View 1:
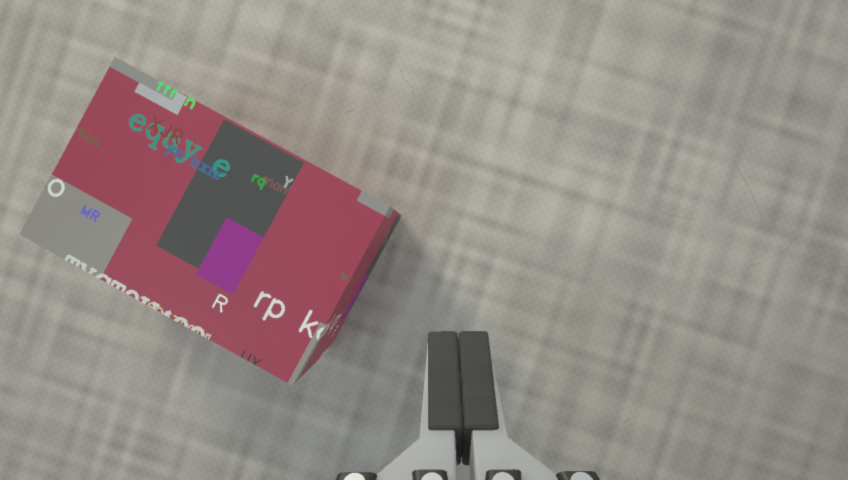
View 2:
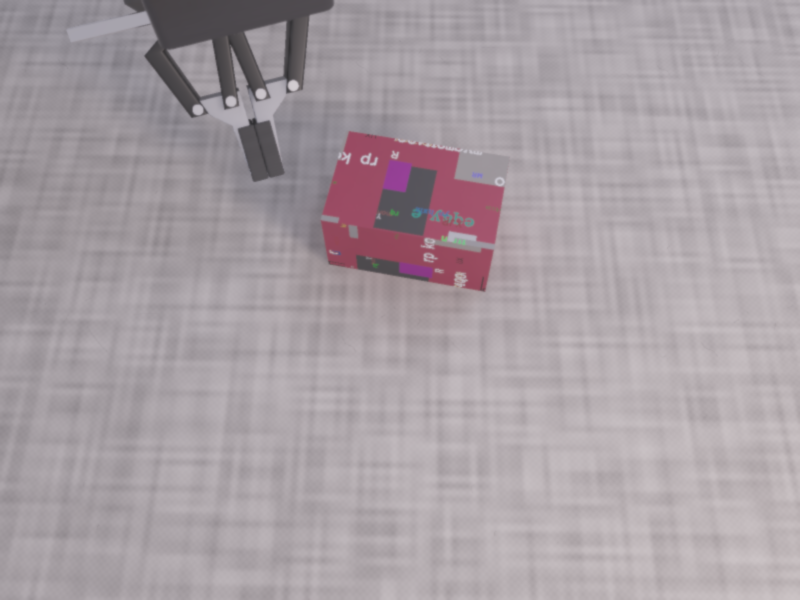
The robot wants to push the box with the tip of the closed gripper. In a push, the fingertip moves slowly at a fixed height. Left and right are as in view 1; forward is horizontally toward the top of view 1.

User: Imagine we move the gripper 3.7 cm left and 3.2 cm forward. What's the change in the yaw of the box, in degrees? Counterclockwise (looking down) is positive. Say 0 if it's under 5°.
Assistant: 12
